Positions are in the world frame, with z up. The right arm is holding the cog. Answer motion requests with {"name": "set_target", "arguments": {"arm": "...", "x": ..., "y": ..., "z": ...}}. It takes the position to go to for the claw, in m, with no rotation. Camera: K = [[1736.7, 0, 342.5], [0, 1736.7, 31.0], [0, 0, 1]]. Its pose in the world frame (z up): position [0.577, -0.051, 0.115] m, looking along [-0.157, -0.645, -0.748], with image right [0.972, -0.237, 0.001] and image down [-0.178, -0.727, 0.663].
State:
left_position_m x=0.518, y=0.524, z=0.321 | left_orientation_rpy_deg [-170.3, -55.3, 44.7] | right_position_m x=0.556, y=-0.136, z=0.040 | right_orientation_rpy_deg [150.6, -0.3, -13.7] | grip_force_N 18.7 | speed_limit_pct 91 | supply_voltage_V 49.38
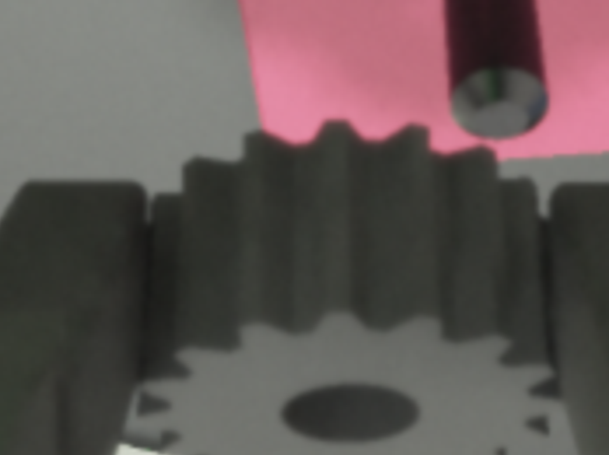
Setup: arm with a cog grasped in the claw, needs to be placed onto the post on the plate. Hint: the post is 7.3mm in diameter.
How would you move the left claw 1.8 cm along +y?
{"name": "set_target", "arguments": {"arm": "left", "x": 0.518, "y": 0.542, "z": 0.321}}

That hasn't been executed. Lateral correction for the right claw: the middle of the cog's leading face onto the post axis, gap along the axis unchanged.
{"name": "set_target", "arguments": {"arm": "right", "x": 0.566, "y": -0.141, "z": 0.040}}
